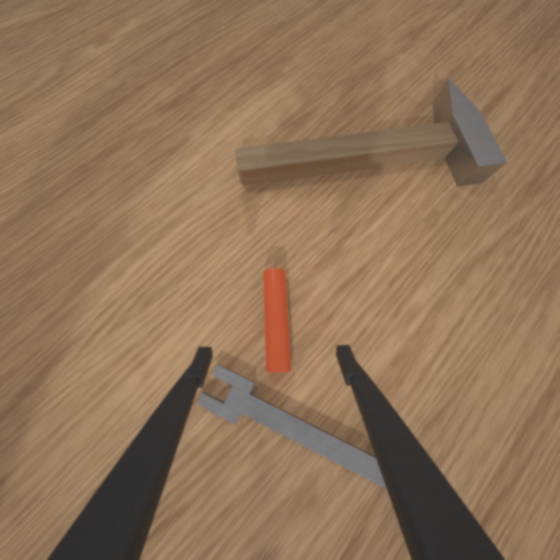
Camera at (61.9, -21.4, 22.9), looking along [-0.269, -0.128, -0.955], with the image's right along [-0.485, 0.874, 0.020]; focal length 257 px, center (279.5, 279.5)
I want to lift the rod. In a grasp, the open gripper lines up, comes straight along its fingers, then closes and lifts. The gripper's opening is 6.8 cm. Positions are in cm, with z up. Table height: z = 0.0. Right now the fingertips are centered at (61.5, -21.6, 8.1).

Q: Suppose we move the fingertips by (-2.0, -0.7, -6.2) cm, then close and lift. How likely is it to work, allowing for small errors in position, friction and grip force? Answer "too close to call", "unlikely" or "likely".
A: too close to call

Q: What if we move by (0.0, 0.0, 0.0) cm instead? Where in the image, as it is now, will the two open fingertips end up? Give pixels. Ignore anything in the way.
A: (212, 351) and (335, 350)

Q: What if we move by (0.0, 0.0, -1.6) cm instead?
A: (218, 352) and (329, 351)

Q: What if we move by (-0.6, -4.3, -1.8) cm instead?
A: (167, 310) and (273, 309)

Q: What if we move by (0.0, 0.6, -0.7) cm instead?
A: (223, 356) and (341, 355)

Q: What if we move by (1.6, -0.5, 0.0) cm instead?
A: (188, 373) and (315, 371)

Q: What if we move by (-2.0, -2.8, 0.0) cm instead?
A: (192, 296) and (308, 295)

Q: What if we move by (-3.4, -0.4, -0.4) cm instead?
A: (240, 297) and (352, 297)
